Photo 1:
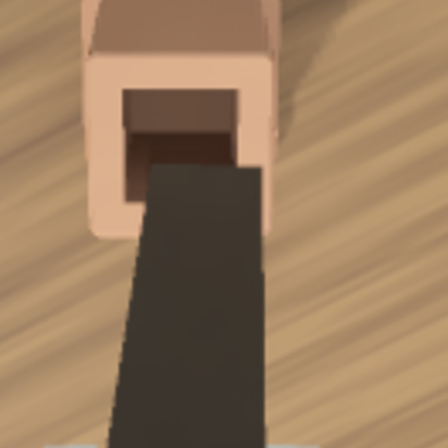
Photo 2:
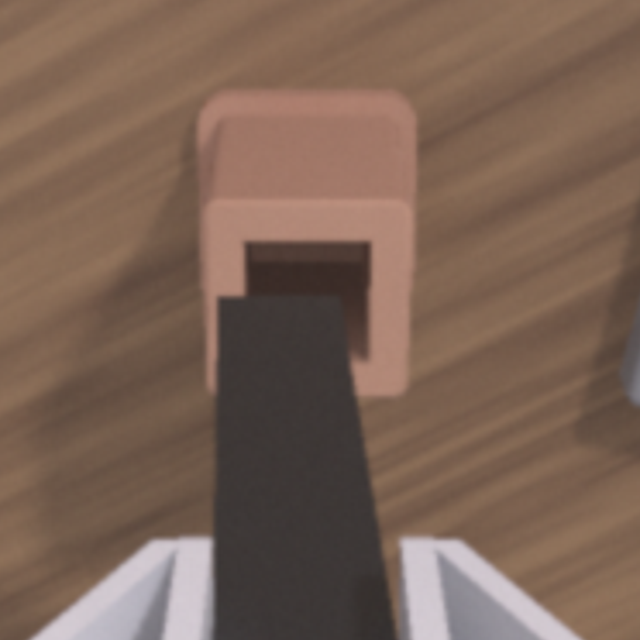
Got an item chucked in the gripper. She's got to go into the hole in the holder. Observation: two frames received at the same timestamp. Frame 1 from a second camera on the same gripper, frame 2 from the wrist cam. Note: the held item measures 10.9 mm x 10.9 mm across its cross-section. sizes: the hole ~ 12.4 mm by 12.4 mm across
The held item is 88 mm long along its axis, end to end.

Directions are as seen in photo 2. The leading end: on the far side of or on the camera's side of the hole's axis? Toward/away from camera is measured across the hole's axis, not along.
camera's side
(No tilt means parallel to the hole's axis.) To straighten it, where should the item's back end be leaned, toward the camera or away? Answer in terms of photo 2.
It should be leaned away from the camera.
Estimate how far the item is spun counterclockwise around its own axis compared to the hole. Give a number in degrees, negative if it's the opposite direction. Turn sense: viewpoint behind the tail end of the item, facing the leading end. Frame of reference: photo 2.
0
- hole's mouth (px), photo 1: x=180, y=146
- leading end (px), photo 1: x=206, y=219
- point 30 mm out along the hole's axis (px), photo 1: x=180, y=221
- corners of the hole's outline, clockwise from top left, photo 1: x=122, y=88, x=238, y=88, x=237, y=203, x=123, y=203
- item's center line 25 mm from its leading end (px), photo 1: x=200, y=306
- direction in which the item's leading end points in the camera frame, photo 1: [0.03, -0.46, 0.89]
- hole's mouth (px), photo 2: x=307, y=302
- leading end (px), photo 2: x=278, y=355
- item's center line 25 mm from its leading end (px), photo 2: x=285, y=445
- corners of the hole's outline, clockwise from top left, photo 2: x=243, y=240, x=371, y=240, x=369, y=362, x=244, y=362
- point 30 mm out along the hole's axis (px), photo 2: x=307, y=407
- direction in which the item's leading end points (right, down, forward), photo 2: [-0.03, -0.42, 0.91]
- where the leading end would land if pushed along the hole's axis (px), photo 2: x=281, y=282
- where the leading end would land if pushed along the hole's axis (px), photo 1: x=204, y=165
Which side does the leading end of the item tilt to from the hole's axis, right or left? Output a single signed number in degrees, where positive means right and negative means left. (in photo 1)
2
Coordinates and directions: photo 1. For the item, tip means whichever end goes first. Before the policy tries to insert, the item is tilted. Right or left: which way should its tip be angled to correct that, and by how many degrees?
Left, 2 degrees
